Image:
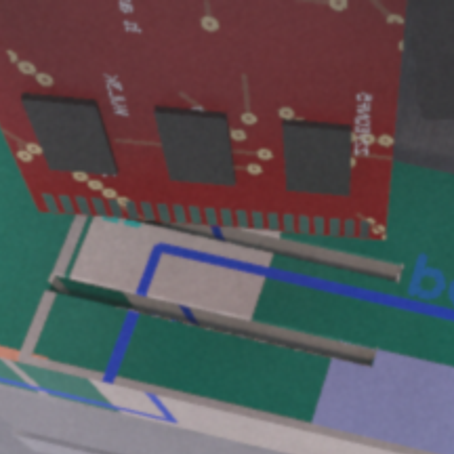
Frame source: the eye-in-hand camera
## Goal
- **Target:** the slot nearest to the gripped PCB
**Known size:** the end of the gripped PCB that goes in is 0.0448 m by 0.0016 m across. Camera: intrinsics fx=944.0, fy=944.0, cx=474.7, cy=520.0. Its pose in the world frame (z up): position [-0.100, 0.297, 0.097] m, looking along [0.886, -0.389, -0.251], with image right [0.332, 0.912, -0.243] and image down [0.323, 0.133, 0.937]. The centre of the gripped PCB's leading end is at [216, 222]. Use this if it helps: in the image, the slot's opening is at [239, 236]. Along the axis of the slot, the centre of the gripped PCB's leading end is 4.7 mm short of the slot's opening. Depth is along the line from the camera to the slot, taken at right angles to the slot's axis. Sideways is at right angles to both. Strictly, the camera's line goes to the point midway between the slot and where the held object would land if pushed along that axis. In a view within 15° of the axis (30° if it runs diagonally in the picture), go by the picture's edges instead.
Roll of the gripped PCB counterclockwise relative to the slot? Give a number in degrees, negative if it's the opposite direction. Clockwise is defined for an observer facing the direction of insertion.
14
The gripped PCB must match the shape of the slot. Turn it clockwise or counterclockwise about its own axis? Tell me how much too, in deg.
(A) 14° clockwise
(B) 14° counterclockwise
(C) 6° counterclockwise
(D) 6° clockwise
A
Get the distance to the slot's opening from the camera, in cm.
14.0 cm
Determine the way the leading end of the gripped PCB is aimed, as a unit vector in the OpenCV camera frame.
[-0.14, 0.33, 0.93]
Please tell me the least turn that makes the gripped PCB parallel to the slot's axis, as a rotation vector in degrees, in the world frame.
[2, 6, 7]
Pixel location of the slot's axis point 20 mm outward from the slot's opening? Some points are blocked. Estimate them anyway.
[199, 143]
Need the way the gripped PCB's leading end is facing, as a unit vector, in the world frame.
[0.89, -0.45, 0.11]
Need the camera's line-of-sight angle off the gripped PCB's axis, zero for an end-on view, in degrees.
37°
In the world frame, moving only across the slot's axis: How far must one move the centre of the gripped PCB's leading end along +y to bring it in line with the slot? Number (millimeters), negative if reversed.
2
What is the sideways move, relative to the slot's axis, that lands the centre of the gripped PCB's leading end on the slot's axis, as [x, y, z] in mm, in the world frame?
[0.6, 1.6, -1.2]
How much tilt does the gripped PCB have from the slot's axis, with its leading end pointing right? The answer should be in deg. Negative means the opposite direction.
-9
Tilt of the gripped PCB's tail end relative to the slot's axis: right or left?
Right
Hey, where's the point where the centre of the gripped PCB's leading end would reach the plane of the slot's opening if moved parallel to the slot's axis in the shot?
[225, 241]
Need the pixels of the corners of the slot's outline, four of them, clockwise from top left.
[86, 193], [400, 265], [396, 280], [80, 207]
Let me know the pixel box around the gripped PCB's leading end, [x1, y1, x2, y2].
[41, 202, 382, 240]
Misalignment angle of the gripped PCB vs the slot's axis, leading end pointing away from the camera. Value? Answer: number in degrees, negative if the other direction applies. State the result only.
-1
